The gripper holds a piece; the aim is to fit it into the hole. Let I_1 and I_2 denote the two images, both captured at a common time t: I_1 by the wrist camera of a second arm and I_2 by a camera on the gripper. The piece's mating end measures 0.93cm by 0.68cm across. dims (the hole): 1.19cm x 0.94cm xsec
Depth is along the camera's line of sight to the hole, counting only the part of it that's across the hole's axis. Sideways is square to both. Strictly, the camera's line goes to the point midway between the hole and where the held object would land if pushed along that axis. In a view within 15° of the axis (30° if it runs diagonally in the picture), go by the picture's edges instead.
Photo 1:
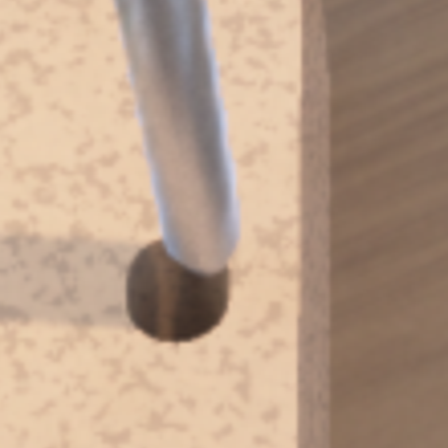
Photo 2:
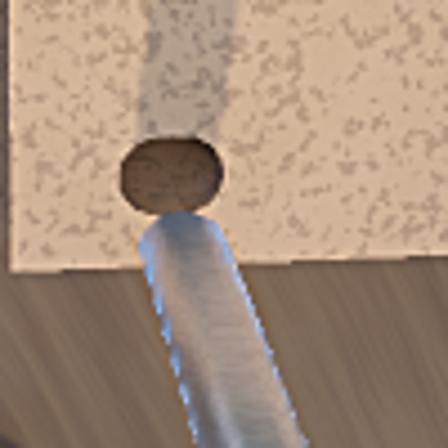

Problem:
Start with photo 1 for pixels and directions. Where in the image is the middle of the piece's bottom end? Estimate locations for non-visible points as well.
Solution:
[207, 249]

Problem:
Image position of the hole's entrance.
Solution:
[178, 288]

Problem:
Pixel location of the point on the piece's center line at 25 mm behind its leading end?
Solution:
[173, 70]

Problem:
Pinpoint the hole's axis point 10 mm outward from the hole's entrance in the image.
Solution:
[164, 224]

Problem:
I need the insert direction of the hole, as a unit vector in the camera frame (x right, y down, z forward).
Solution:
[0.00, 0.42, 0.91]

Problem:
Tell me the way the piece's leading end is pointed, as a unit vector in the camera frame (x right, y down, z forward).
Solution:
[0.00, 0.42, 0.91]

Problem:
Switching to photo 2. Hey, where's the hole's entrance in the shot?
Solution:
[171, 176]

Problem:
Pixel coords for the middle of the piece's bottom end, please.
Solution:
[176, 228]

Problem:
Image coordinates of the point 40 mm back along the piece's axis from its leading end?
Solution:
[243, 421]

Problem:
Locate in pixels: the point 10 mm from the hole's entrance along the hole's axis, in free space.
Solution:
[185, 214]

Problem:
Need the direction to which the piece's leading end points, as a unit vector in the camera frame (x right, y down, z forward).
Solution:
[0.02, -0.45, 0.89]

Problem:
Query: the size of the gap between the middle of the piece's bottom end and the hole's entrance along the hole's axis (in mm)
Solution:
6.5 mm

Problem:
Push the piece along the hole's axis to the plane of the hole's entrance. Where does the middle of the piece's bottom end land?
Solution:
[167, 203]

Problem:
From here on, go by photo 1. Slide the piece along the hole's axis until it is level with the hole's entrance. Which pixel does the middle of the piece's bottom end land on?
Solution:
[214, 290]

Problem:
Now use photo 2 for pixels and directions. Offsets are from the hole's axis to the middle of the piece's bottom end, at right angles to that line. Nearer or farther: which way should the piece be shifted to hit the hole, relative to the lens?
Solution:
Nearer

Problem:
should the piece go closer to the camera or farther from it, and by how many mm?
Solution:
closer to the camera, 3.1 mm

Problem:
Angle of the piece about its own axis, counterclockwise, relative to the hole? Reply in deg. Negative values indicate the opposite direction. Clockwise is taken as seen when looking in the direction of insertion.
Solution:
0
